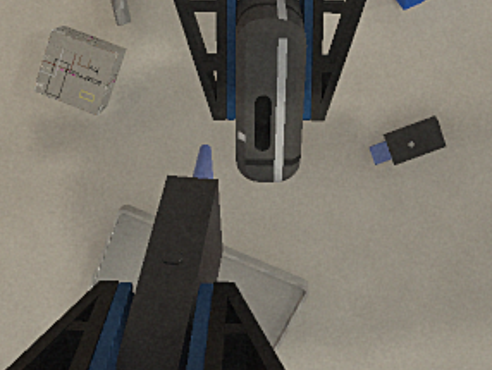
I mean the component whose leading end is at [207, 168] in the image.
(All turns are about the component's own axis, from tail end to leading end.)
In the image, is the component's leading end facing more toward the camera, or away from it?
away
